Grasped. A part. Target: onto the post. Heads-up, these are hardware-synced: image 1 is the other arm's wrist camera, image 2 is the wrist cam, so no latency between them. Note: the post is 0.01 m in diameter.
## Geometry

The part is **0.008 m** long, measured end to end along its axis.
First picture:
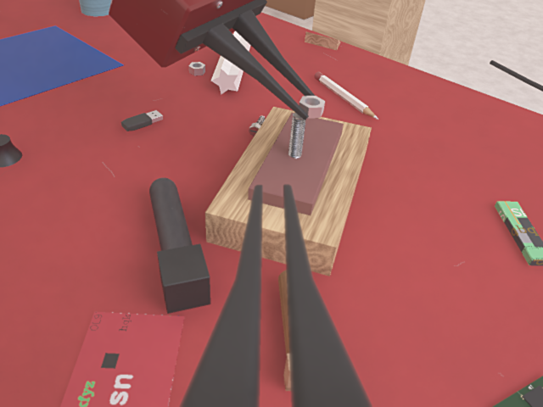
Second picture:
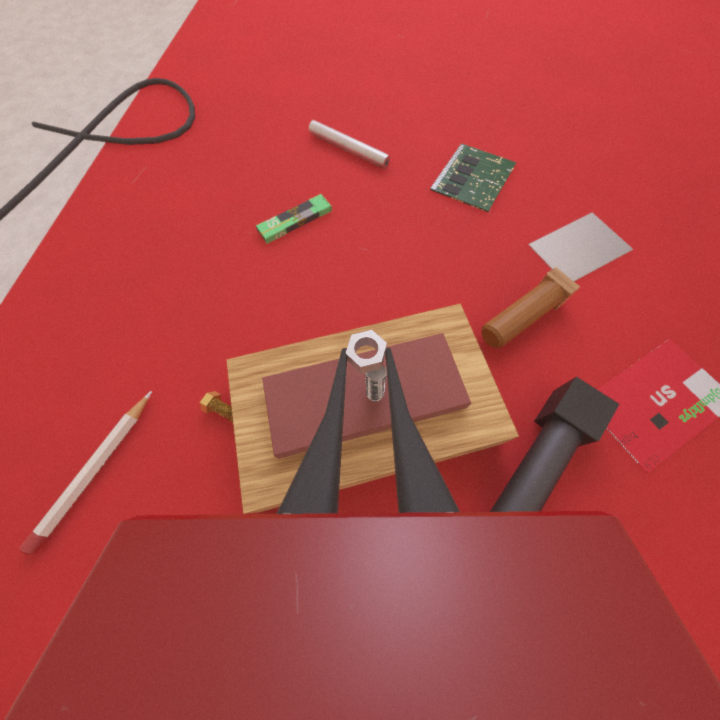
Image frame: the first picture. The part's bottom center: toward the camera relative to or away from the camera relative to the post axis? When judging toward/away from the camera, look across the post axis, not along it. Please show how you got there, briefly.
The first picture: bottom at [310, 112], post at [299, 115]
The second picture: bottom at [366, 356], post at [375, 370]
Let g be the gap along the axis, d the offset away from the first picture's camera, and s the offset to the right in the first picture
s ≈ 7.5 mm
In the first picture it looks 2.7 mm out along the axis: 0.86 g + 0.5 d - 0.01 s = 2.7
In the second picture it looks -4.5 mm across the axis (right is positive): -0.88 d - 0.48 s = -4.5
Solving: g = 2.6 mm, d = 1.0 mm
Final answer: away
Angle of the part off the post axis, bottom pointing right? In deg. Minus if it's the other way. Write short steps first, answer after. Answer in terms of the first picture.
Bottom at [310, 112]
10 mm back along its center line: [312, 99]
If it were straight, that would be at [312, 99]
The difference has a component of 0.3 px right
At about 1.46 px/mm, that's 0.3 / 1.46 = 0.2 mm
Its rear end leans asin(0.2 / 10) = 1° that way, so its bottom points left
Final answer: -1
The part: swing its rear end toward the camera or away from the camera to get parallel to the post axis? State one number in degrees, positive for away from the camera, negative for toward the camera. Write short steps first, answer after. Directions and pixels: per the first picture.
If it were straight, the part would be seen about 60° from end-on
It's seen about 61° from end-on
Its rear end leans 61 - 60 = 1° away from the camera, so its bottom points toward the camera
Final answer: -1
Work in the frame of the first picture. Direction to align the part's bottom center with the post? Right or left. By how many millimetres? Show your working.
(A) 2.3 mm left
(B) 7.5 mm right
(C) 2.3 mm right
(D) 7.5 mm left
Bottom at [310, 112], post at [299, 115]
Gap along the axis ≈ 2.6 mm
Pushed straight on, it lands at [310, 115]
Its miss has a component of 10.7 px right
Scale that way ≈ 1.43 px/mm
Offset = 10.7 / 1.43 = 7.5 mm
Final answer: D
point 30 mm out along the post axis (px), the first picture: [304, 75]
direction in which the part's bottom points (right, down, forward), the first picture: [-0.08, 0.75, 0.65]
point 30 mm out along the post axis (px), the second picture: [377, 341]
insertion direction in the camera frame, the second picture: [0.02, 0.39, 0.92]
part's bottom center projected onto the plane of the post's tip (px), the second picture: [366, 358]
